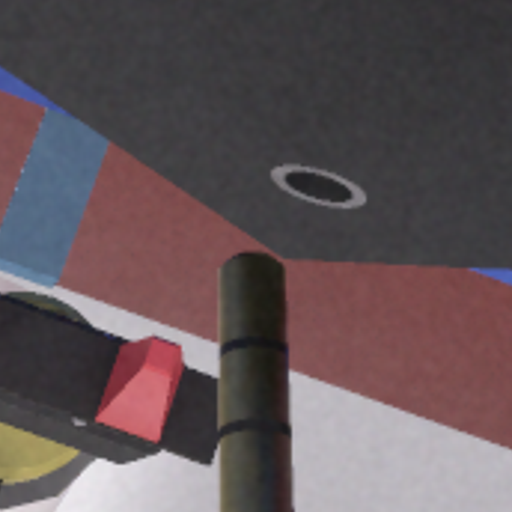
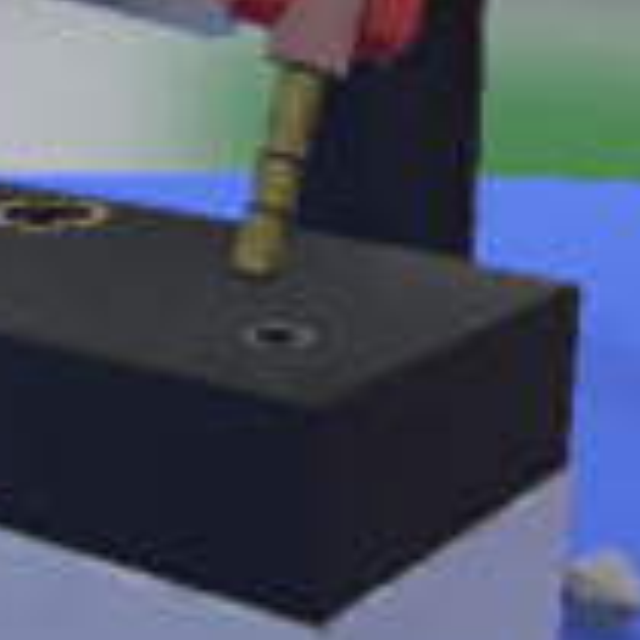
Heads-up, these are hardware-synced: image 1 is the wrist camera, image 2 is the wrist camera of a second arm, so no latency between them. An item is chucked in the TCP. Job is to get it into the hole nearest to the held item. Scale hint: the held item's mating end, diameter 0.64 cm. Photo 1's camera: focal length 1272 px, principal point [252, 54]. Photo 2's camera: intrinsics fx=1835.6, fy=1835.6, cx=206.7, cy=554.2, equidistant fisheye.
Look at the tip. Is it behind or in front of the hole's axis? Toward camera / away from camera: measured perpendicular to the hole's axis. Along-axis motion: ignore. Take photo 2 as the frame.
In front

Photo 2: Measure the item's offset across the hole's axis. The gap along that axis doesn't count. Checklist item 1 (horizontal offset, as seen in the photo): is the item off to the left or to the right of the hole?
Left

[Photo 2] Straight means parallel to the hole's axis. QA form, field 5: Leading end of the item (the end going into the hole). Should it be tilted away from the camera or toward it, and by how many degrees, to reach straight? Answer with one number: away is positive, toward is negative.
15.5°

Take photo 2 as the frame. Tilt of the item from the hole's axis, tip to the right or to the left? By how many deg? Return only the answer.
13.0 degrees left

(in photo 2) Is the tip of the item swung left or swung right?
It's swung left.

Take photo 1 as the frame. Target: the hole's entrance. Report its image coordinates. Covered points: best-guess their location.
[318, 186]

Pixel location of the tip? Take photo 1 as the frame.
[252, 261]

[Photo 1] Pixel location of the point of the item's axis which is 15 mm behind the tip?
[254, 414]

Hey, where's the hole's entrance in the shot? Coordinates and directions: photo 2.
[278, 336]

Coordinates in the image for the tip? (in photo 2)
[251, 278]

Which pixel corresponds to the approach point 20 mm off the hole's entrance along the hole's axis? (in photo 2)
[280, 196]

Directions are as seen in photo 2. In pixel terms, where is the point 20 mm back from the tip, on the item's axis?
[286, 137]

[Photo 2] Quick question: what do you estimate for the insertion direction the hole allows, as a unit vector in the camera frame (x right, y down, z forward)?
[0.00, 0.92, 0.40]

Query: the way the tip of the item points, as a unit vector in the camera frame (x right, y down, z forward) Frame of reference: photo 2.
[-0.24, 0.96, 0.15]

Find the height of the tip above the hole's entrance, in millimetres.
9

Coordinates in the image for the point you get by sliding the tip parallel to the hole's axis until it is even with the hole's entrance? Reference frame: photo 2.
[250, 339]

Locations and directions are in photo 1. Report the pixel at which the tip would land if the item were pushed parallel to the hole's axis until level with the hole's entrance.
[277, 177]

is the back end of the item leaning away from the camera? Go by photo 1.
no

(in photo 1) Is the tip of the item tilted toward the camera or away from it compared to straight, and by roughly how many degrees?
Away from the camera, 12.0°
